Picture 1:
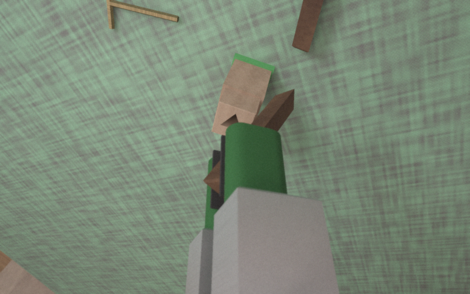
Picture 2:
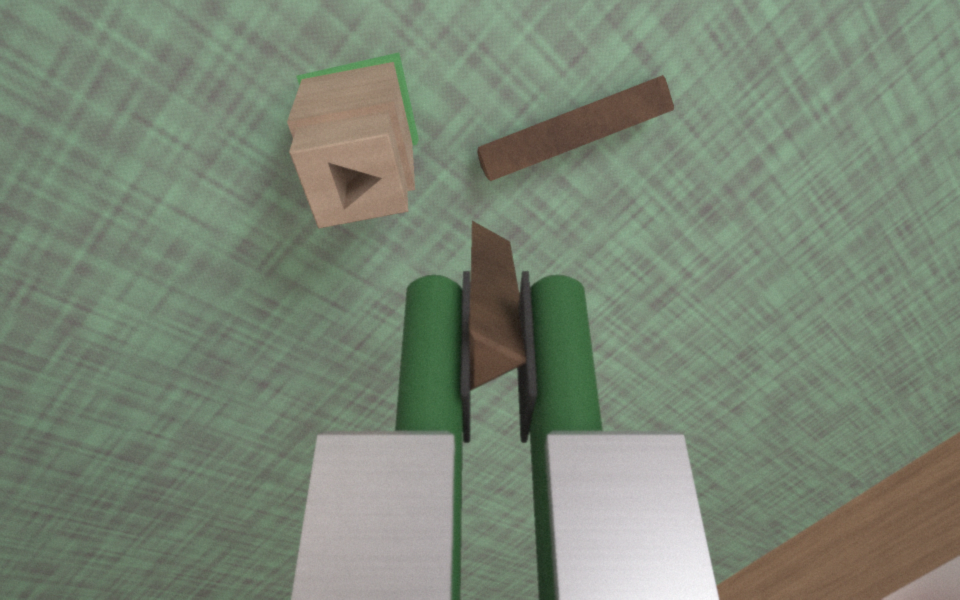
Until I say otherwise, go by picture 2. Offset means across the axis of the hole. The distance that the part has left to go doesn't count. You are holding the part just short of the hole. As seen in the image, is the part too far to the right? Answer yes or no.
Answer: Yes

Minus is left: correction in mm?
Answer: -35.1 mm

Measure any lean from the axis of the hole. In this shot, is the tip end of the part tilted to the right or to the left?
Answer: It's tilted to the right.

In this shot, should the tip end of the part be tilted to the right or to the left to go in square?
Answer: It should be tilted to the left.

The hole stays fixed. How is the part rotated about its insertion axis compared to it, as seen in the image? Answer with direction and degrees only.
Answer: clockwise 9 degrees

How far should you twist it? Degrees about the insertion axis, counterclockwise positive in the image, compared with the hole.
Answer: +9

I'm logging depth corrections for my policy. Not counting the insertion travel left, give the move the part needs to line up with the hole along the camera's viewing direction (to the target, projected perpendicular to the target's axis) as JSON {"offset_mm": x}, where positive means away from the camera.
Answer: {"offset_mm": -19.4}

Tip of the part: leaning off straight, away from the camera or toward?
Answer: Away

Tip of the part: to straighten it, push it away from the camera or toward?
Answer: Toward
